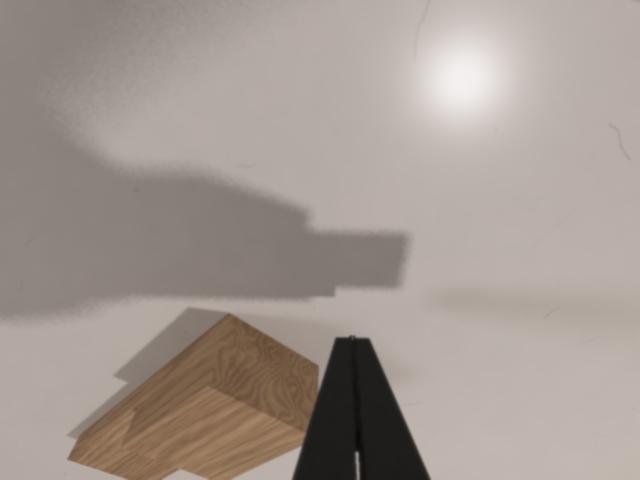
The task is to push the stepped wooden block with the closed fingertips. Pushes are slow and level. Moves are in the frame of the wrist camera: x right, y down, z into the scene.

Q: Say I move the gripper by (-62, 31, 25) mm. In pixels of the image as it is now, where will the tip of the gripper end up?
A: (198, 402)

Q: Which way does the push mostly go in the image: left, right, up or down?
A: left

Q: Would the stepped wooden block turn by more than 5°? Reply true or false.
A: true

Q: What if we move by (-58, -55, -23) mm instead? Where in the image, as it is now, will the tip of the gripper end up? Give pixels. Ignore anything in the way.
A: (158, 180)

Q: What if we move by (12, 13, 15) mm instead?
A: (378, 368)

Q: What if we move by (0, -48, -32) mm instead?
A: (361, 200)

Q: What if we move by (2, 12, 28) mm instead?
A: (350, 355)

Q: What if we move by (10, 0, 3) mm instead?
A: (377, 343)
